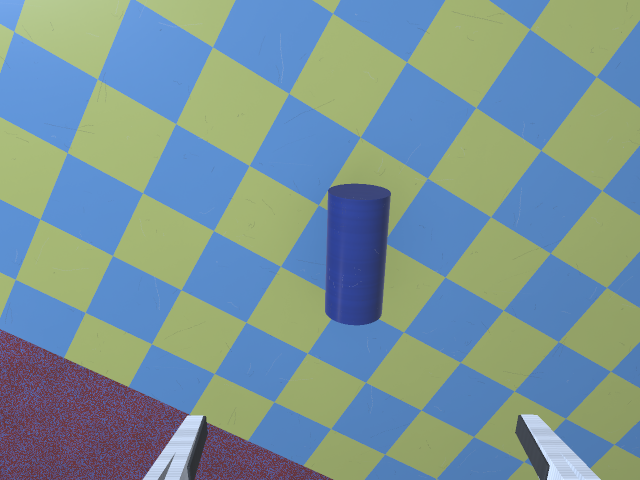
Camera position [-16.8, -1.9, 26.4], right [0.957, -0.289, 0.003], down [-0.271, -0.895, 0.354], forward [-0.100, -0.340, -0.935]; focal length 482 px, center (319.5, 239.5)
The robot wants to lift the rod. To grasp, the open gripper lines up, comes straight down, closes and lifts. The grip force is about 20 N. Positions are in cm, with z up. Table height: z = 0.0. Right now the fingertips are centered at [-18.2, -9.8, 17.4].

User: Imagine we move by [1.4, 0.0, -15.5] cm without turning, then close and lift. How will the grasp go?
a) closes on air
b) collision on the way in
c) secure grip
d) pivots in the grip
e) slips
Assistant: c
